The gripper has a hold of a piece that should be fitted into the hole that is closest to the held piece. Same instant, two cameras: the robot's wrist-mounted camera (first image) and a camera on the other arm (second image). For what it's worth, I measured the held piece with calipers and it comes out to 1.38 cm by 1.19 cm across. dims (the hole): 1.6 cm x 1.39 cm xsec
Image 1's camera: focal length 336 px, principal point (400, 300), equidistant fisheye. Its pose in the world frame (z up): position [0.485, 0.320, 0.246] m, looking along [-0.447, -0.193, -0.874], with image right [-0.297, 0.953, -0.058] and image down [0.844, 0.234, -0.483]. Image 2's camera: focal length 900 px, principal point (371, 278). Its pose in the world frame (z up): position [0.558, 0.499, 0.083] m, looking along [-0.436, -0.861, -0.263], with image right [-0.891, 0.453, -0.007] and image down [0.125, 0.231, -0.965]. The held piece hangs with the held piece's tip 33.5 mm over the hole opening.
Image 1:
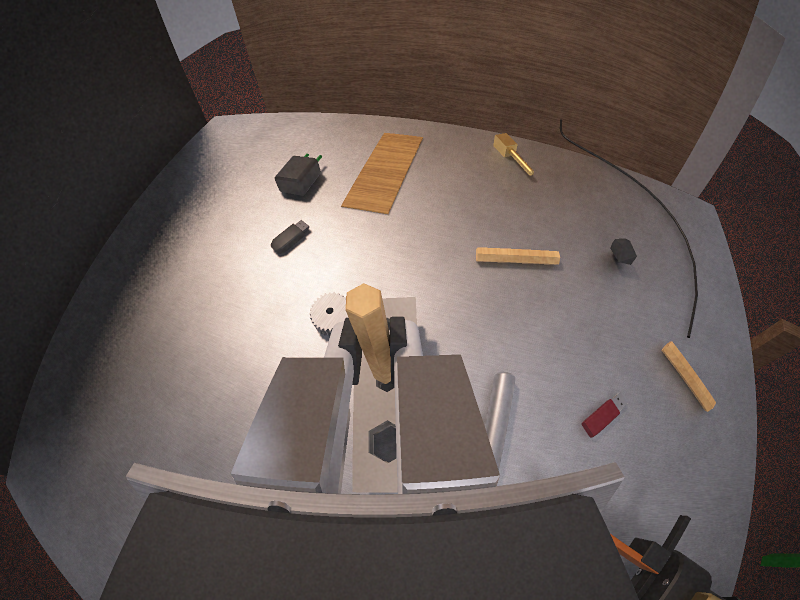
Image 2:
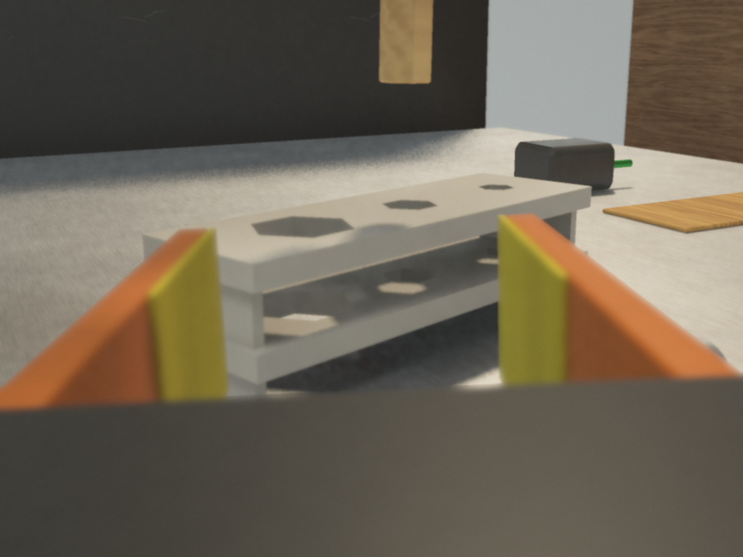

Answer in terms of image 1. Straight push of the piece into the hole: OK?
No. Shift the piece 0.7 mm left and 5.2 mm farther from the camera. Then push it straight in.
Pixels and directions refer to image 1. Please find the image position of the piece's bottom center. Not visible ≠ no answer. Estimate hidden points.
(385, 372)
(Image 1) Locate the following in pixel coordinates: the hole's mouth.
(386, 380)
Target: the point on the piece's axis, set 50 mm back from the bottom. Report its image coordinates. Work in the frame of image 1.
(373, 334)
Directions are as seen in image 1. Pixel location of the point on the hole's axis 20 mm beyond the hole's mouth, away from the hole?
(383, 371)
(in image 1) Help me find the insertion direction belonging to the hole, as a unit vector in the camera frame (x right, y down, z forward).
[0.06, 0.48, 0.87]
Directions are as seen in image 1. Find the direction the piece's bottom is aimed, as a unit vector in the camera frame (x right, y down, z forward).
[0.06, 0.51, 0.86]
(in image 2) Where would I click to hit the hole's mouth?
(409, 204)
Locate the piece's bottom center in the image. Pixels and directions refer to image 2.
(404, 82)
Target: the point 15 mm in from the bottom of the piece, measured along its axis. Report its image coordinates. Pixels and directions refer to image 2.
(405, 23)
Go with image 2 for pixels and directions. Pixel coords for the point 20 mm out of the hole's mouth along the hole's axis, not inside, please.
(410, 132)
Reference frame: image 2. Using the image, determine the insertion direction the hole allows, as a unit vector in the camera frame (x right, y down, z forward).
[0.01, 0.96, 0.26]
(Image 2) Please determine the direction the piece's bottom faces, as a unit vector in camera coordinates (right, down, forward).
[-0.01, 0.97, 0.24]
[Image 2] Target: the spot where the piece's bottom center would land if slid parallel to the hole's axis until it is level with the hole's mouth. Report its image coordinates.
(404, 208)
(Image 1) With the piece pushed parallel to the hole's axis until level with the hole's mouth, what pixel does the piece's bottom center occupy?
(390, 387)
